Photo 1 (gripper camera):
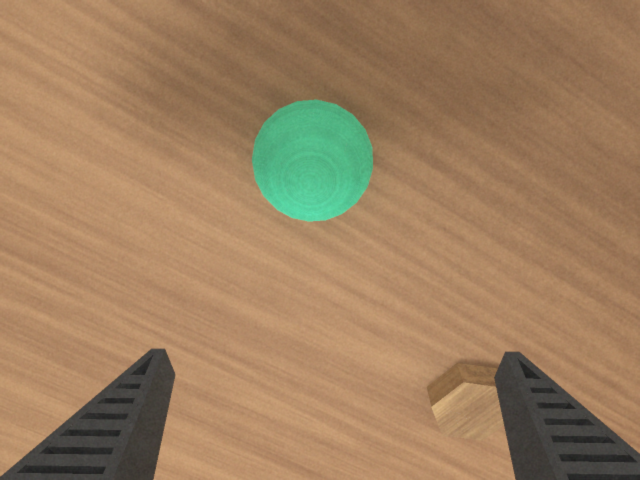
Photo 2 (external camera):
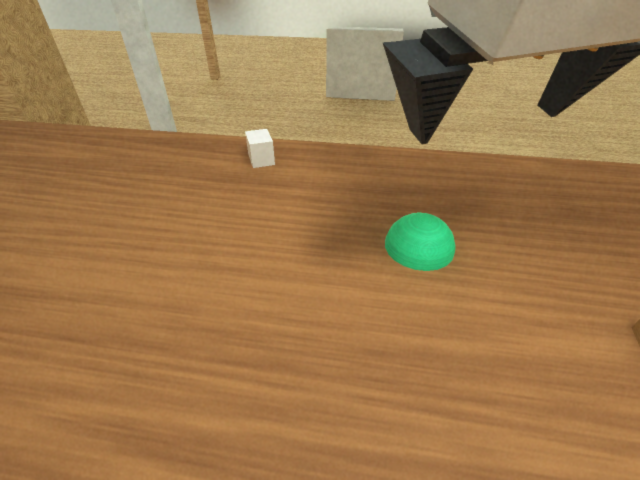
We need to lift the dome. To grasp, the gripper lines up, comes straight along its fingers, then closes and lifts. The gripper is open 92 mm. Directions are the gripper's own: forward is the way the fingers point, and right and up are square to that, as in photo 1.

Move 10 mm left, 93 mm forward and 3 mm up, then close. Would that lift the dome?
No

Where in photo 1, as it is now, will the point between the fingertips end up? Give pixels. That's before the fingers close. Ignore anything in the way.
(310, 167)

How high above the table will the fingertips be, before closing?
23 mm
